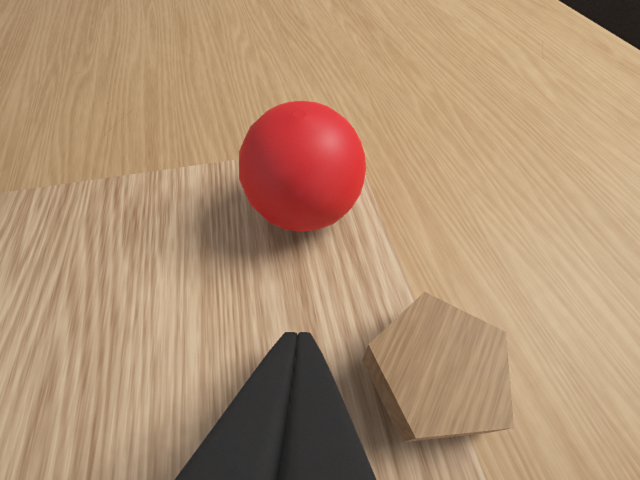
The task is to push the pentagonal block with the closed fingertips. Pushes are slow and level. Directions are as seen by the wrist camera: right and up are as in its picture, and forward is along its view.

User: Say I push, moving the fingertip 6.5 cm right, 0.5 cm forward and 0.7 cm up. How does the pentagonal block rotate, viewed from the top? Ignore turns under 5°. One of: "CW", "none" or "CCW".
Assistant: CW
